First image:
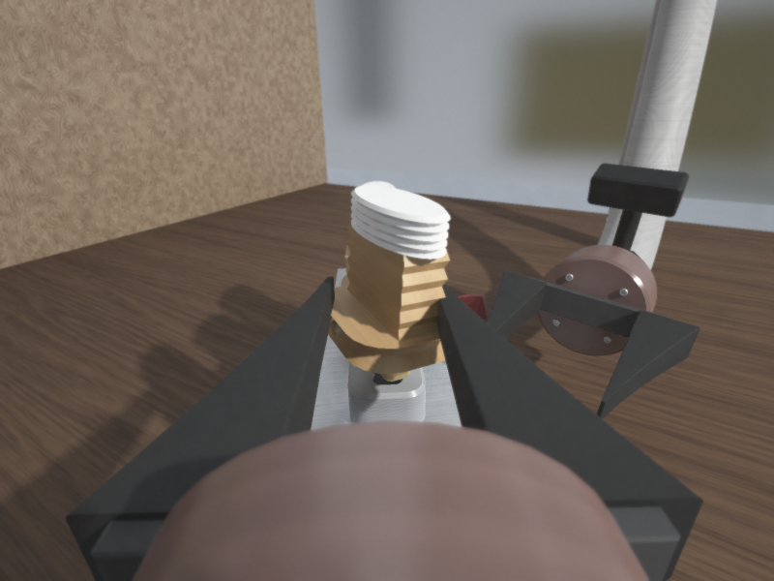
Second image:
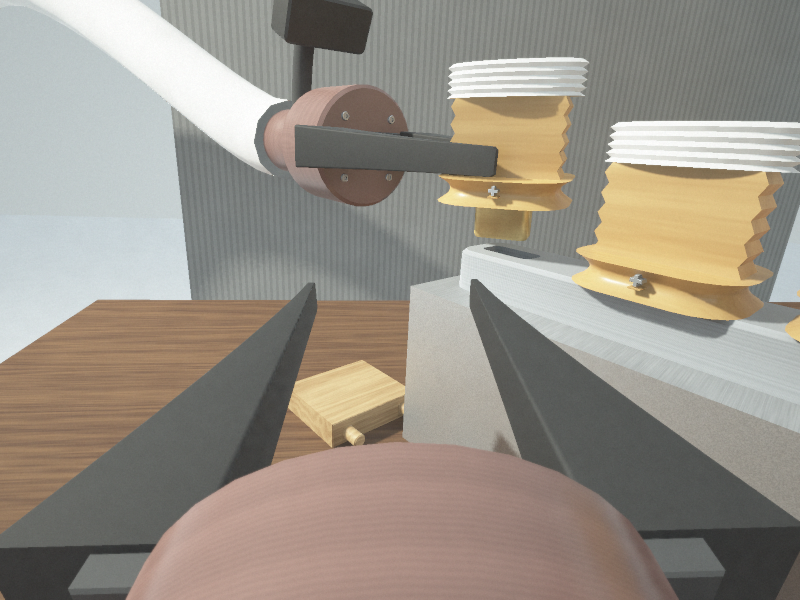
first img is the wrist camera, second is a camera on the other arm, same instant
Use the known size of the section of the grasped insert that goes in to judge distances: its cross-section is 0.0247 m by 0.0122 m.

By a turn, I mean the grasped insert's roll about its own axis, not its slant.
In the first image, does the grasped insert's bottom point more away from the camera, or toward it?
away

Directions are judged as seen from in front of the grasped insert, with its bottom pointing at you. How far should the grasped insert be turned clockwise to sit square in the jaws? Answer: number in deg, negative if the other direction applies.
-26.7
